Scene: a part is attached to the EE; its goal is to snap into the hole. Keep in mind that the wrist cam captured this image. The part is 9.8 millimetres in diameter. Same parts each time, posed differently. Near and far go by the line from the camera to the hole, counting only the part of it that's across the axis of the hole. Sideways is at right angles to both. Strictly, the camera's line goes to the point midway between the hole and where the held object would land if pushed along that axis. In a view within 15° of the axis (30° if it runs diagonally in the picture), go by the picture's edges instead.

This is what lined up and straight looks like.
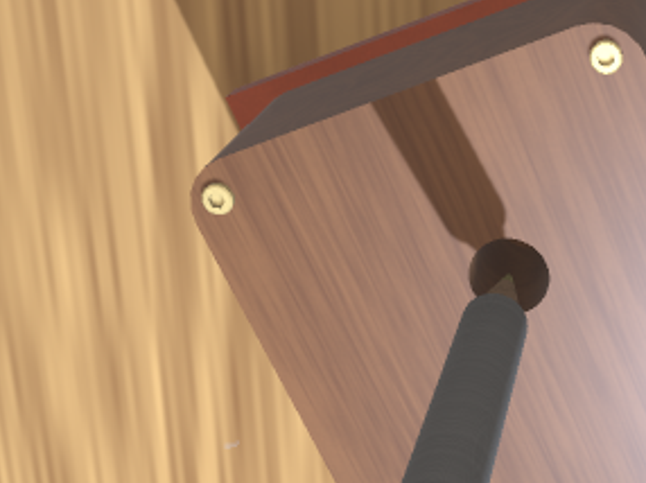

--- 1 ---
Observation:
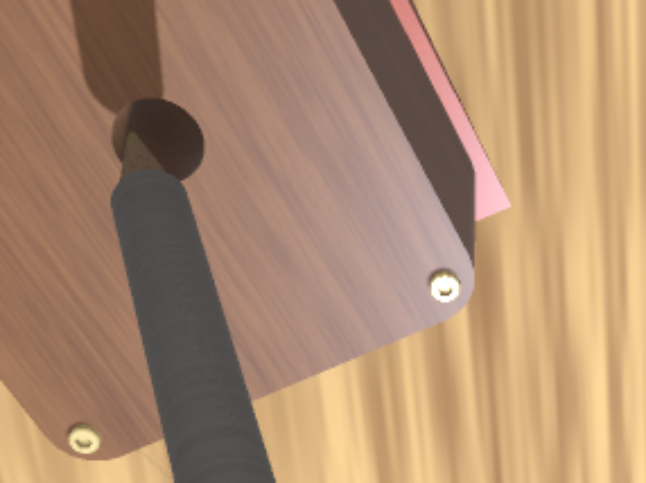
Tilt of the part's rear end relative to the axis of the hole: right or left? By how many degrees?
right, 19°

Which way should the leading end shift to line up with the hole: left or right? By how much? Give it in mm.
right, 3 mm
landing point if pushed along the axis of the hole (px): [134, 130]
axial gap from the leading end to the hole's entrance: 2 mm

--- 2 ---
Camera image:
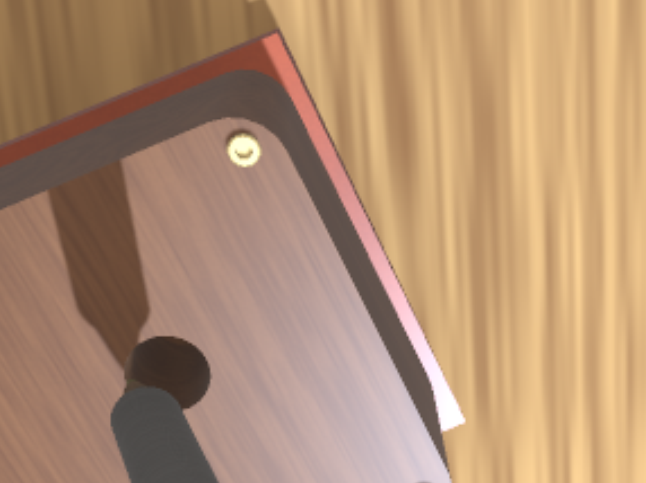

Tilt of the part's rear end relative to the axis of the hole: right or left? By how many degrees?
right, 11°

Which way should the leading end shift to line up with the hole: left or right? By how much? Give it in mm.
right, 5 mm

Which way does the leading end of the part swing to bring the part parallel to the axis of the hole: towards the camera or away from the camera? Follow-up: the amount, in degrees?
towards, 8°

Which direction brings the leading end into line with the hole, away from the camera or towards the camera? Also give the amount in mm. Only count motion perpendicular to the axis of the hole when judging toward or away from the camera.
towards, 2 mm
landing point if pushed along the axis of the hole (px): [132, 377]
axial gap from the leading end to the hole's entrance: 2 mm

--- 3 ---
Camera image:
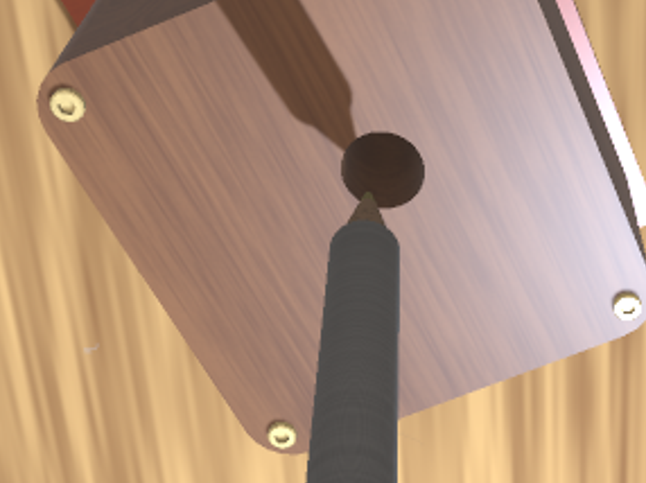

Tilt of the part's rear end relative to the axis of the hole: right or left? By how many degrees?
right, 1°

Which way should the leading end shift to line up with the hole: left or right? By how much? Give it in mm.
right, 2 mm

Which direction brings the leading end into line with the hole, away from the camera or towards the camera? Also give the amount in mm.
towards, 1 mm
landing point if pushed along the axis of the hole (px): [370, 177]
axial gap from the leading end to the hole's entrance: 6 mm

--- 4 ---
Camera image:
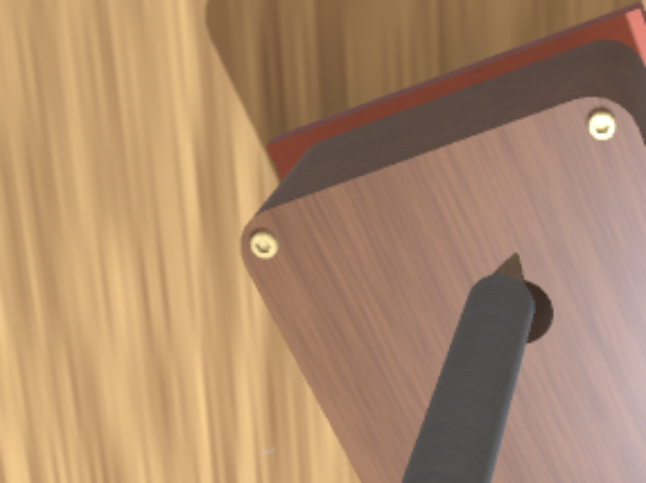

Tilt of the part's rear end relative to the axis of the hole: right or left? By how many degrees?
0°

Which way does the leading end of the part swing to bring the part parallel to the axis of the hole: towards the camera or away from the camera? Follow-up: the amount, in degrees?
away, 1°

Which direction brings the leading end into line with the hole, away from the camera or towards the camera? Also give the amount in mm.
away, 21 mm
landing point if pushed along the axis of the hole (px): [532, 199]
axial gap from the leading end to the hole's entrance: 26 mm

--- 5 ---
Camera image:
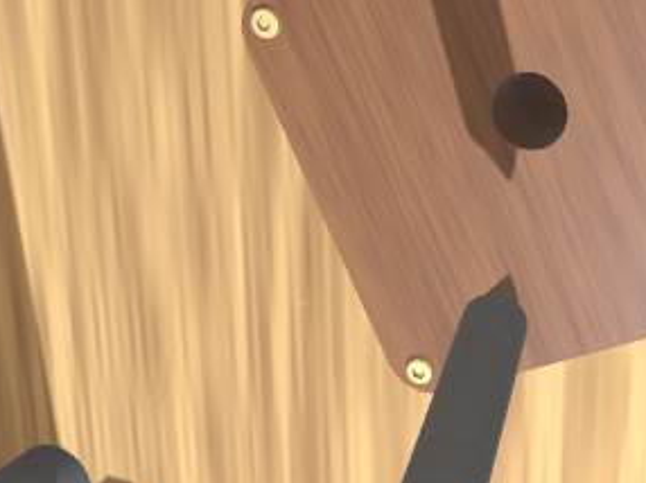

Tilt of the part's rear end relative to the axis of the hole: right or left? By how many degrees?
right, 9°

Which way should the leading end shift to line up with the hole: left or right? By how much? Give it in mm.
left, 1 mm

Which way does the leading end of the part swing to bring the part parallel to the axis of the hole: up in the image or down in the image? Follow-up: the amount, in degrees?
down, 2°

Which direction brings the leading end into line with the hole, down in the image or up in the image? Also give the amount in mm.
up, 22 mm
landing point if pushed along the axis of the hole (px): [541, 237]
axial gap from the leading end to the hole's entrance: 20 mm

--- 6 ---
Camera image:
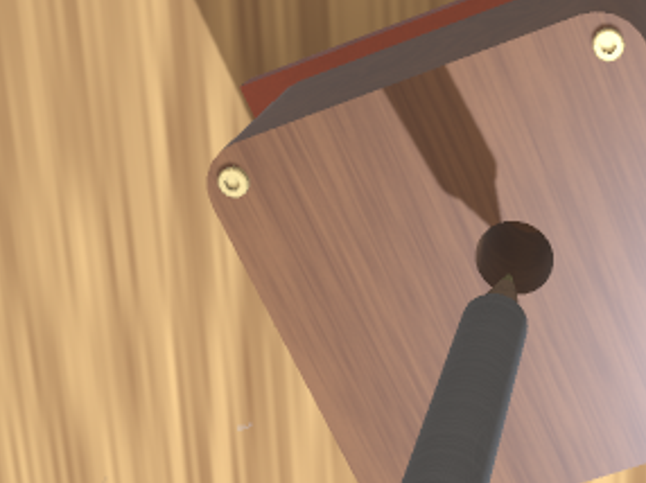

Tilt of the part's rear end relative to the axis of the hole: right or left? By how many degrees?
0°

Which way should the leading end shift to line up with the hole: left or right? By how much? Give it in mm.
0 mm

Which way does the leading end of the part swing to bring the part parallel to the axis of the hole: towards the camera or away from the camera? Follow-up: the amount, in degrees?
0°
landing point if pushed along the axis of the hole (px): [515, 258]
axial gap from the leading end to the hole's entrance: 8 mm

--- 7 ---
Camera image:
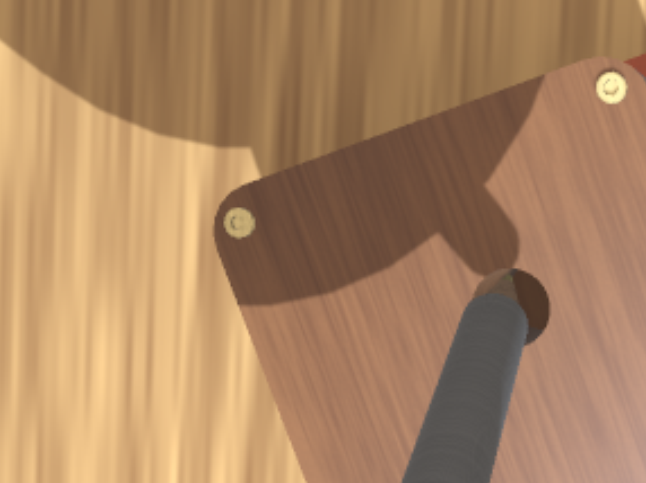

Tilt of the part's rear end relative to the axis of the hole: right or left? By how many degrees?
right, 4°

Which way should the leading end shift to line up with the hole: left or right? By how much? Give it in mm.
0 mm

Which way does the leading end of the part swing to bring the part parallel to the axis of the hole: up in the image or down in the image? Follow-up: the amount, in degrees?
down, 18°

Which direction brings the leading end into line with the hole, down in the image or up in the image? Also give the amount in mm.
down, 5 mm
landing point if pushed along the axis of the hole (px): [512, 276]

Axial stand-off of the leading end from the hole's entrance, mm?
Can't tell exactly when looking along the axis: probably 0 to 21 mm. A side view would settle it.
